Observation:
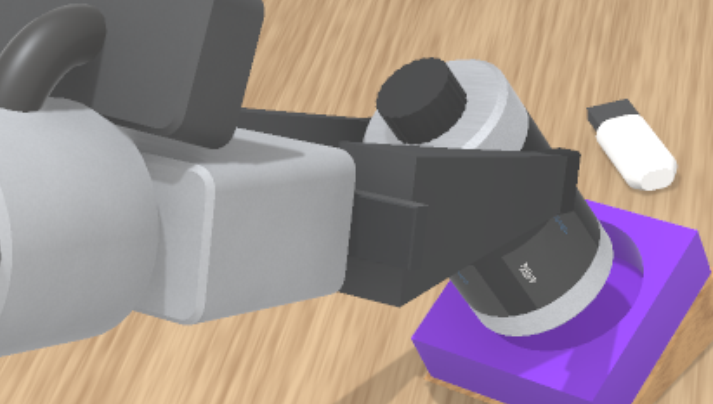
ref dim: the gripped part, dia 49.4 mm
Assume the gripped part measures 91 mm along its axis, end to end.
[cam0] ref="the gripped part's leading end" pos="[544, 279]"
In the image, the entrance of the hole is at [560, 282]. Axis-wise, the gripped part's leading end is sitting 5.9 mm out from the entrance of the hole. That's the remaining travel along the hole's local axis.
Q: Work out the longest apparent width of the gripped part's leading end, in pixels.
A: 140

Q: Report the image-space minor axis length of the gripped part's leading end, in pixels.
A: 91

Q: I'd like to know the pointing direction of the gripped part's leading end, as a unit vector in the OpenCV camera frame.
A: [0.52, 0.63, 0.57]

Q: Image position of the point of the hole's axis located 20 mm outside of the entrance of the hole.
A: [544, 245]

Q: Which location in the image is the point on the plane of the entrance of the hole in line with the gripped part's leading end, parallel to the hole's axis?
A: [549, 290]

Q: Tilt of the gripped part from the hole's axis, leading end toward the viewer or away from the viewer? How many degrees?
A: 8° toward

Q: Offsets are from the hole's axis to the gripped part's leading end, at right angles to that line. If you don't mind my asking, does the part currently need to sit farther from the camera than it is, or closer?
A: farther

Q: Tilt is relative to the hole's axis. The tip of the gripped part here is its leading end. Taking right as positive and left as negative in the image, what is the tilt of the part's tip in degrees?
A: 9°

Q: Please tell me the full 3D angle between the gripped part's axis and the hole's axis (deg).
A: 12

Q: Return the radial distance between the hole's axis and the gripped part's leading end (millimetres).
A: 4.5
